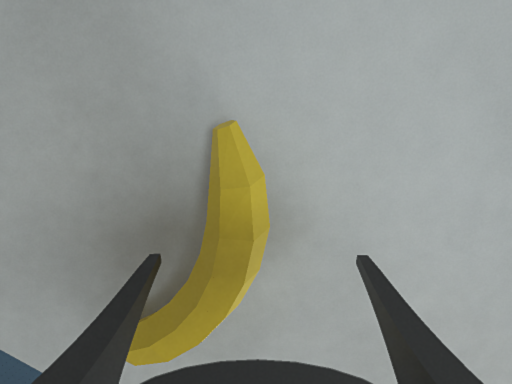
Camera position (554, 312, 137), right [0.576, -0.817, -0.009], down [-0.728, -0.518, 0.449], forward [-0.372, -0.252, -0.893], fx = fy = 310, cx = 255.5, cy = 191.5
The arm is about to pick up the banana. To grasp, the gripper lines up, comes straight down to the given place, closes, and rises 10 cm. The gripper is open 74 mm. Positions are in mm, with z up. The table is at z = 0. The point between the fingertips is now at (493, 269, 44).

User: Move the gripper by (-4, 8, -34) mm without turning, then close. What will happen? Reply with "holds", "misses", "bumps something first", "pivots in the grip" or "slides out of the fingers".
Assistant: holds
